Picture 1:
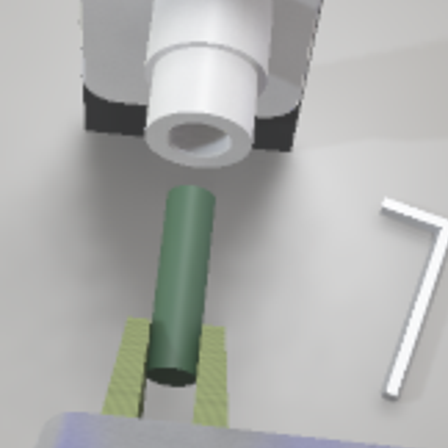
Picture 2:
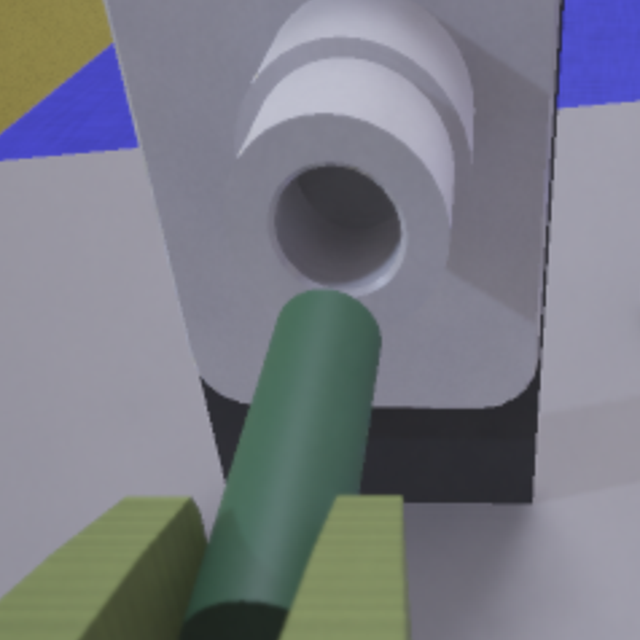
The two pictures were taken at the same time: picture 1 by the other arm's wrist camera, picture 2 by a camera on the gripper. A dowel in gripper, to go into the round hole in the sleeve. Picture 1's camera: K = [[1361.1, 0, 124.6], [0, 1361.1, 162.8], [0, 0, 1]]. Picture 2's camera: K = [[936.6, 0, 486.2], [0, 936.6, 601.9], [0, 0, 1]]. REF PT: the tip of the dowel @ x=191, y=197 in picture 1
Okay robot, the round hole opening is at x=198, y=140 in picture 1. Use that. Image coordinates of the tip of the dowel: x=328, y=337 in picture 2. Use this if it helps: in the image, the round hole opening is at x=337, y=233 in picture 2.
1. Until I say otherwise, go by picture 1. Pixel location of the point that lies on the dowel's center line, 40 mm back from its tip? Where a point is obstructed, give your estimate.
x=172, y=368
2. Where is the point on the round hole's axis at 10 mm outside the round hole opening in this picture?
x=193, y=180
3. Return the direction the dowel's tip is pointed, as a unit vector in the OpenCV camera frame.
[0.12, -0.86, 0.49]
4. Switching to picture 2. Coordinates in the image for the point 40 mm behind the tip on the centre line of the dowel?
x=261, y=633
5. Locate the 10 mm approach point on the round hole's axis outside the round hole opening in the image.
x=325, y=279
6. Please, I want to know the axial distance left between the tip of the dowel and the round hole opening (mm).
11.2 mm
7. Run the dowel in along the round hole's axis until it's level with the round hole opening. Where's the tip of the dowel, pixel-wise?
x=341, y=284
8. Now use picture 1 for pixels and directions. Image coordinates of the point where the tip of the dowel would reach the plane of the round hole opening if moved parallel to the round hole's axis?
x=196, y=153
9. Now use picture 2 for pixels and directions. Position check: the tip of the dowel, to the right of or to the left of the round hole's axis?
Right
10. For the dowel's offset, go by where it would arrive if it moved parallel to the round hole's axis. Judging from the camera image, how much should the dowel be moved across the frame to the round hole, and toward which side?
1.6 mm toward the left
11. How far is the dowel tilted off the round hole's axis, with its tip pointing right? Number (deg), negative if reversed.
0.0
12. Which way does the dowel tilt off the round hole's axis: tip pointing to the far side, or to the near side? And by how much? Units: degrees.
0.0°
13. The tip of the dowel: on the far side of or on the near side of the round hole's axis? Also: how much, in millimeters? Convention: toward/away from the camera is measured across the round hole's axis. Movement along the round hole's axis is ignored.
Far side, 5.5 mm
